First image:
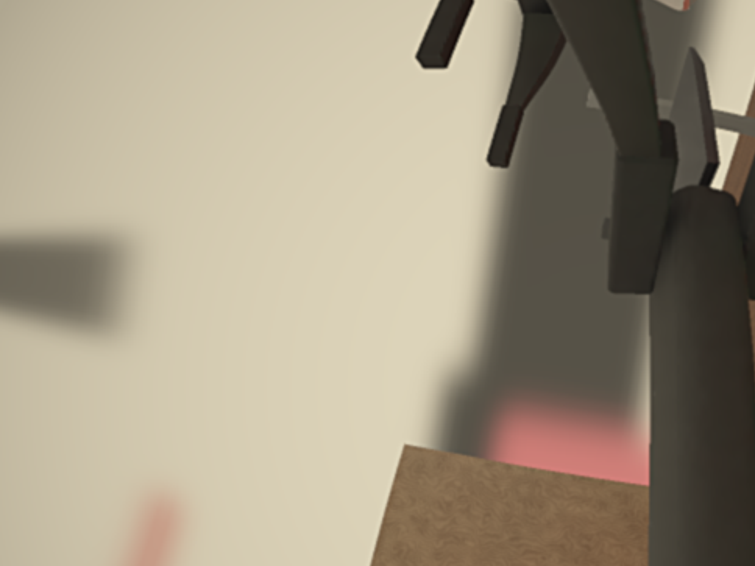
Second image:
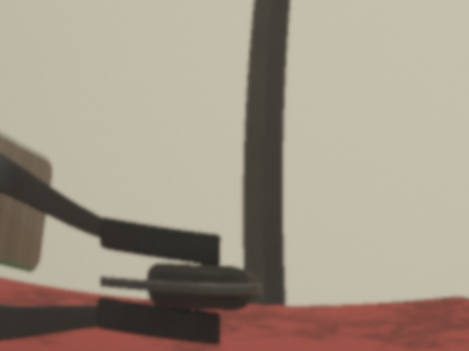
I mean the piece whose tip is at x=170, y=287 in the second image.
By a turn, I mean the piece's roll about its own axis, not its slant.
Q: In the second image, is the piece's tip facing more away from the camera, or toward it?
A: Toward

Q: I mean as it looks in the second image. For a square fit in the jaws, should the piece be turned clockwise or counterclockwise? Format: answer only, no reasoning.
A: Clockwise

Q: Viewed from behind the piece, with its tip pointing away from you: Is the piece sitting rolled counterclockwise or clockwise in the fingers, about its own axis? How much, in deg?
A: 4° clockwise

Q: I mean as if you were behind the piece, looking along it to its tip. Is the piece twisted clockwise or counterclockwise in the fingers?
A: Clockwise

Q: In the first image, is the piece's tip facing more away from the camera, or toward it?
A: Away

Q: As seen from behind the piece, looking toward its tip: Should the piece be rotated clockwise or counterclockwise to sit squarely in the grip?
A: Counterclockwise
